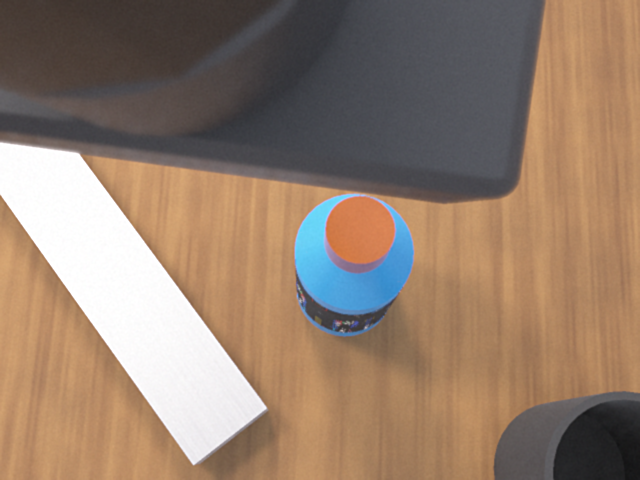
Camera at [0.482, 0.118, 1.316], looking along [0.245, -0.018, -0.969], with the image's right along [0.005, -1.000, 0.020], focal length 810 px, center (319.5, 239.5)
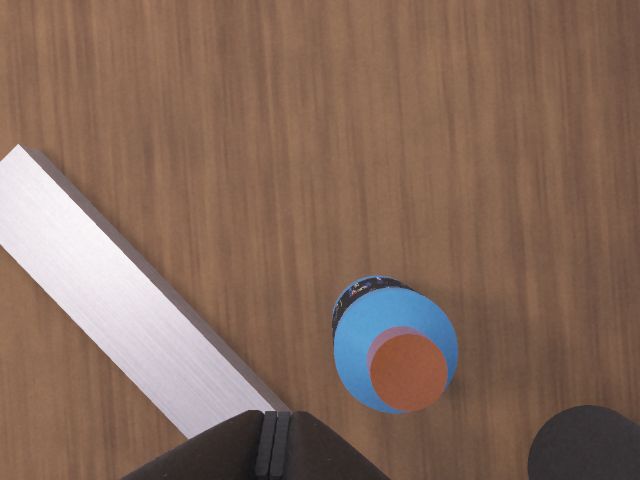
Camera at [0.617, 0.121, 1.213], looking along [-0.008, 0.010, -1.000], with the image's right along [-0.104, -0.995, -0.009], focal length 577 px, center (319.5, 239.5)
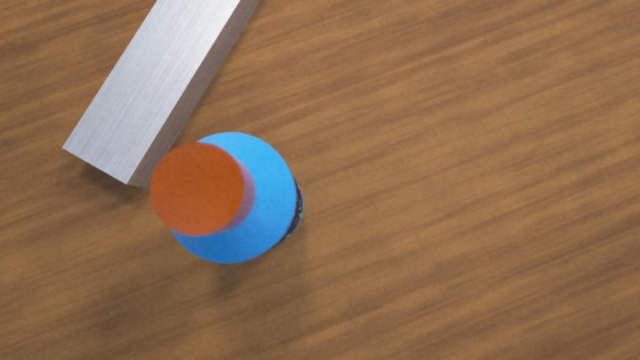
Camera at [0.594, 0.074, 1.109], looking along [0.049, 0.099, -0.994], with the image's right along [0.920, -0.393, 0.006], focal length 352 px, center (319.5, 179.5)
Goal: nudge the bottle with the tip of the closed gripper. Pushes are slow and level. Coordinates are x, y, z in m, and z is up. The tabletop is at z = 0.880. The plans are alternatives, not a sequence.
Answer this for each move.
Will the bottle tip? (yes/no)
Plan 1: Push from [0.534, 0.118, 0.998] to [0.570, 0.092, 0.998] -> yes
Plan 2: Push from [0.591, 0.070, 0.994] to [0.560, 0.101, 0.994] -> yes
